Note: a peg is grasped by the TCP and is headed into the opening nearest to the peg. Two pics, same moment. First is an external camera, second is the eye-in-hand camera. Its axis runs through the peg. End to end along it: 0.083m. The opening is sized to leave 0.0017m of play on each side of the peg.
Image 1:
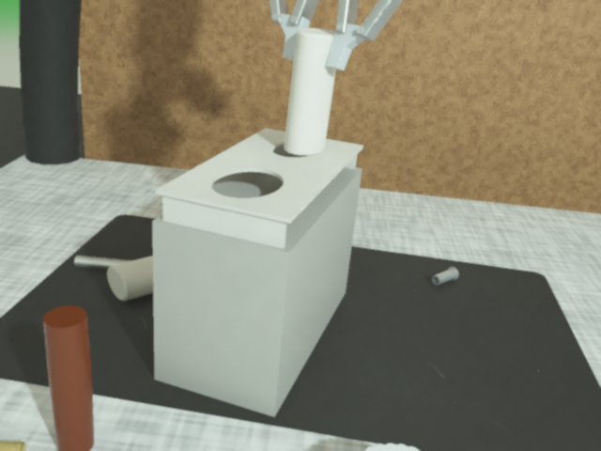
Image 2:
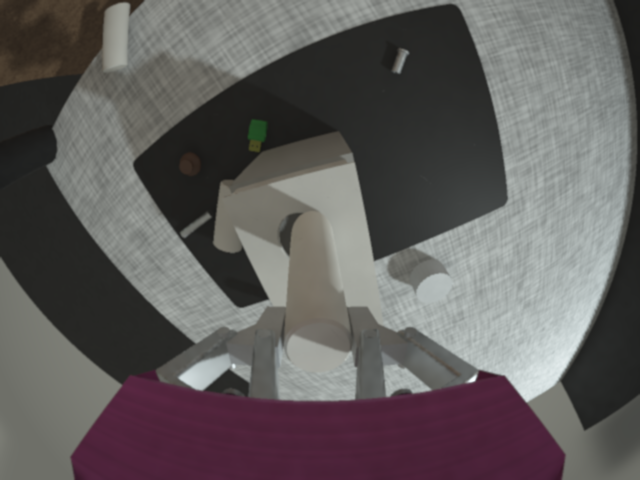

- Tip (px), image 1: [304, 149]
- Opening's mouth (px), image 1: [294, 149]
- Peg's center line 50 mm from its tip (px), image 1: [313, 80]
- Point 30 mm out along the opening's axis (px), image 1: [297, 108]
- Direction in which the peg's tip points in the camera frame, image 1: [-0.12, 0.89, 0.43]
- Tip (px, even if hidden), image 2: [312, 236]
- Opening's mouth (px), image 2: [302, 241]
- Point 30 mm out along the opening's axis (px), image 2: [299, 271]
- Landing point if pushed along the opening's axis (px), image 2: [312, 236]
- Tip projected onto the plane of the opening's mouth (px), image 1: [304, 150]
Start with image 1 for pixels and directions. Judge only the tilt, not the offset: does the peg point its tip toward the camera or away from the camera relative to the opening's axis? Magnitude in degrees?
Away, 2.0°
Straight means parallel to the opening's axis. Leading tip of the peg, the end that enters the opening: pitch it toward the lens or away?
Toward the lens
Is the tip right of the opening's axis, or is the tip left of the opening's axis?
Right
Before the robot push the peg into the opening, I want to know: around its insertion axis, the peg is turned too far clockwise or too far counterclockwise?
Too far clockwise
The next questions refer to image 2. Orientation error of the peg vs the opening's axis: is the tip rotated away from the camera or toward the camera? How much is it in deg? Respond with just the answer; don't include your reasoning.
Toward, 0.4°
